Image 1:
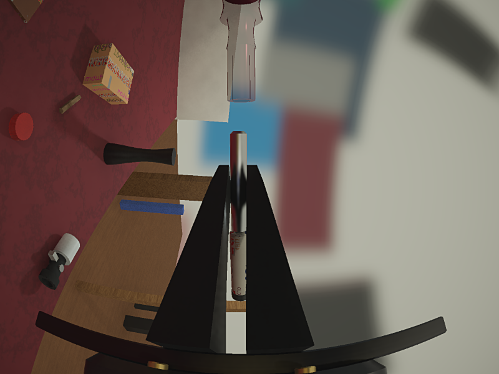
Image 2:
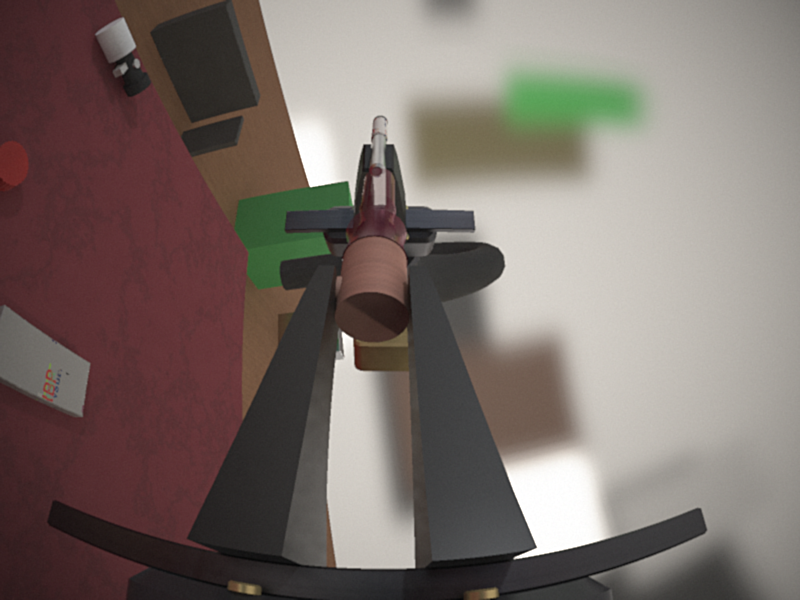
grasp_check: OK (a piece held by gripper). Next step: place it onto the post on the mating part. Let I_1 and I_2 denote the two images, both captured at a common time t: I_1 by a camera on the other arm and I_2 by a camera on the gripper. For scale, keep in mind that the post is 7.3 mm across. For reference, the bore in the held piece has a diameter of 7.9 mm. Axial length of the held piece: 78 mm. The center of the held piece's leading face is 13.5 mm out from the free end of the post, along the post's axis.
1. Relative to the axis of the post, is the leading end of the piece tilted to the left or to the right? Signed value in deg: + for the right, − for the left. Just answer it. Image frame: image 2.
1
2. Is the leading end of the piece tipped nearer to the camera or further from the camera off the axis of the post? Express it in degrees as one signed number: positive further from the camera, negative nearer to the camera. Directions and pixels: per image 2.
-1
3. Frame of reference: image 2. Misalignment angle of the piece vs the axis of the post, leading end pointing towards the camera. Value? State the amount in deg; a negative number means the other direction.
1
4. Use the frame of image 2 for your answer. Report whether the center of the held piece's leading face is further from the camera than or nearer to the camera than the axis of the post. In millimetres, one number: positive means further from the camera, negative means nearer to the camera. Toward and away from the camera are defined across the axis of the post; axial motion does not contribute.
-1.4
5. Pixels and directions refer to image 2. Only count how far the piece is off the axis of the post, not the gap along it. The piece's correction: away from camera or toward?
Away from the camera.
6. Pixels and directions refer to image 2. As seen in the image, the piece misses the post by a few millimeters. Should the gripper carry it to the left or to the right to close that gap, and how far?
To the left, 1.1 mm
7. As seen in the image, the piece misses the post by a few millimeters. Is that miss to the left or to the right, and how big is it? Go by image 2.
To the right, 1.1 mm
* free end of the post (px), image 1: (238, 130)
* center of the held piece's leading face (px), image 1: (241, 100)
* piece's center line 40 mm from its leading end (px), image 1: (241, 20)
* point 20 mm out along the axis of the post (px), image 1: (238, 86)
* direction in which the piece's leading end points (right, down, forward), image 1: [0.01, 0.98, 0.22]
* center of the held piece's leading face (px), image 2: (379, 180)
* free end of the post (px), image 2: (377, 171)
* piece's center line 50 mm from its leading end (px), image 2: (375, 252)
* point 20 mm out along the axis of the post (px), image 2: (376, 190)
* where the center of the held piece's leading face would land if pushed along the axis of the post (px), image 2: (379, 168)
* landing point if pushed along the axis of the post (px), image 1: (241, 131)
